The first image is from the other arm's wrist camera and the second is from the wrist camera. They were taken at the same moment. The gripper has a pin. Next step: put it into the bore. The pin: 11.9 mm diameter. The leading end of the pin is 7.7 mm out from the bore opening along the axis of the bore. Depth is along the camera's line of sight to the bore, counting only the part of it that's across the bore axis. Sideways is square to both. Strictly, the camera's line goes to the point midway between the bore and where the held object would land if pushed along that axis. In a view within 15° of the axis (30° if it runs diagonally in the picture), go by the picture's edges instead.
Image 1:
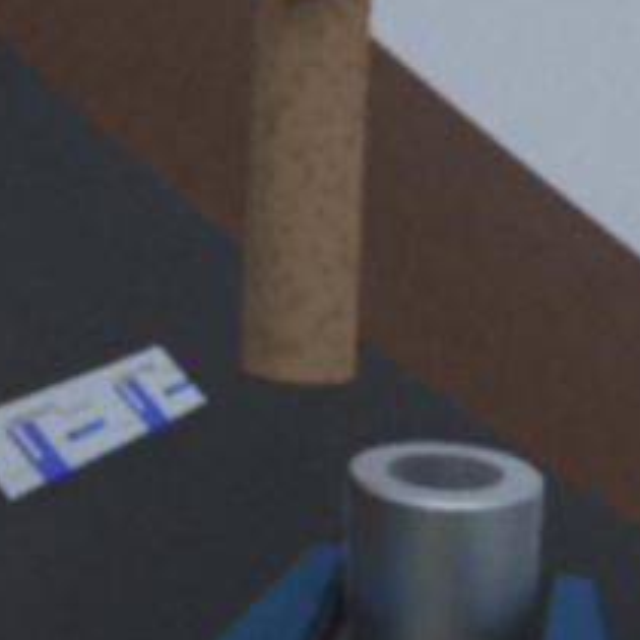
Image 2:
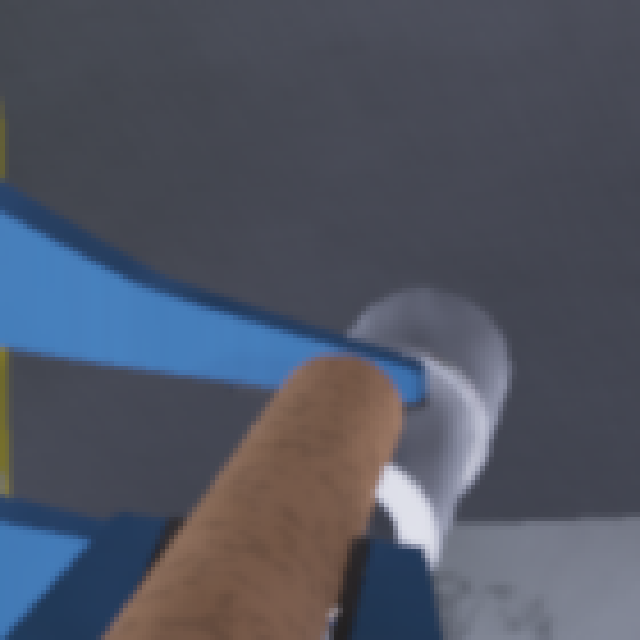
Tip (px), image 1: (297, 376)
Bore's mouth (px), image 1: (445, 471)
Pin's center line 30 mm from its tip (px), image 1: (309, 91)
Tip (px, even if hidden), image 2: (341, 410)
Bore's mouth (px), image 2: (340, 536)
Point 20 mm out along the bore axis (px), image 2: (301, 609)
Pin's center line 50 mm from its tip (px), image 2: (249, 586)
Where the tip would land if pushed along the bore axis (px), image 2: (354, 389)
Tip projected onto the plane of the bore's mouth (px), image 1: (295, 445)

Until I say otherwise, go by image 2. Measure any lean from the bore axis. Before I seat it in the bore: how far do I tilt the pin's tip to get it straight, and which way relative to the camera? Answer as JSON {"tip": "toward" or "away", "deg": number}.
{"tip": "toward", "deg": 3.2}

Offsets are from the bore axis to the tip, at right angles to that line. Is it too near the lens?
Yes
